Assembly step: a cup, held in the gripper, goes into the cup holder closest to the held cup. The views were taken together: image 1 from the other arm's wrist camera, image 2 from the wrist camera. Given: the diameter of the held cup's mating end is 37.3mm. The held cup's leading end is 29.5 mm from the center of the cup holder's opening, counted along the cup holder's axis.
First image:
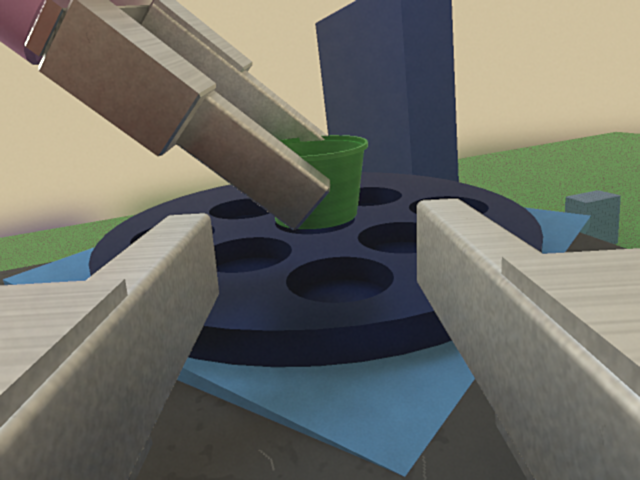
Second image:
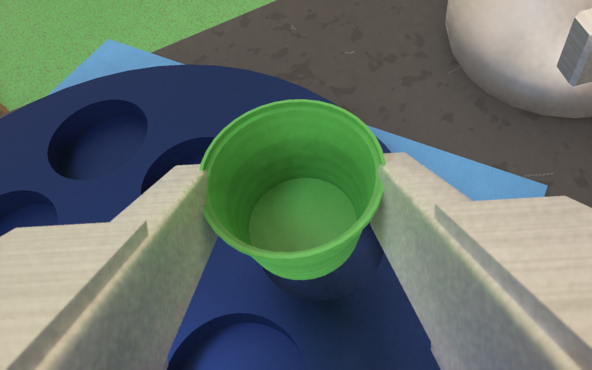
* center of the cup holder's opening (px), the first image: (339,277)
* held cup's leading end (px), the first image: (316,215)
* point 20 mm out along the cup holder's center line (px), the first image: (337,237)
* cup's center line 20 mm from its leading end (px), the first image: (312,172)
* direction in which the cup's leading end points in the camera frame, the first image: [0.08, 0.94, 0.34]
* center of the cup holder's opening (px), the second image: (319,237)
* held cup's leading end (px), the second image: (302,225)
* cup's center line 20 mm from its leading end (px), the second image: (295,193)
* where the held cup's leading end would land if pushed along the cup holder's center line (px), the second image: (310,260)
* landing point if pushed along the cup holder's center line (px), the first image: (319,274)

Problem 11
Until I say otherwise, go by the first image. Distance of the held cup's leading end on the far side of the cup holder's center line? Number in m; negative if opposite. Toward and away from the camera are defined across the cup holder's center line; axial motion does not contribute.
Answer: 0.0050

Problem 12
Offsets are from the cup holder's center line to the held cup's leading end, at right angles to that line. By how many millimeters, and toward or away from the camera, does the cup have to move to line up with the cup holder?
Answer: 5.0 mm toward the camera.

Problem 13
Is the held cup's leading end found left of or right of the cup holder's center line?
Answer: left

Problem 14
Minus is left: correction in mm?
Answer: 9.2 mm
